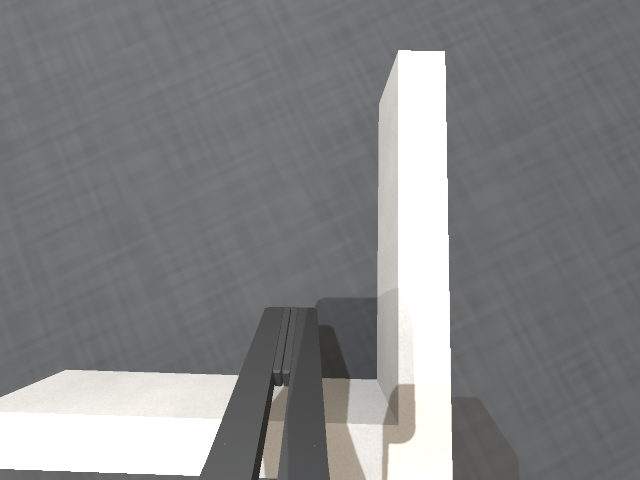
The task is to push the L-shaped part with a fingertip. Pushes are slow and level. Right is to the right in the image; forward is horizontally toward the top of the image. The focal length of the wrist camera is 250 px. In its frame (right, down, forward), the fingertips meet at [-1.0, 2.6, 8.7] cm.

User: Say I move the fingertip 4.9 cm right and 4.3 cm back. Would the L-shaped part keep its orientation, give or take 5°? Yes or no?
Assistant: Yes
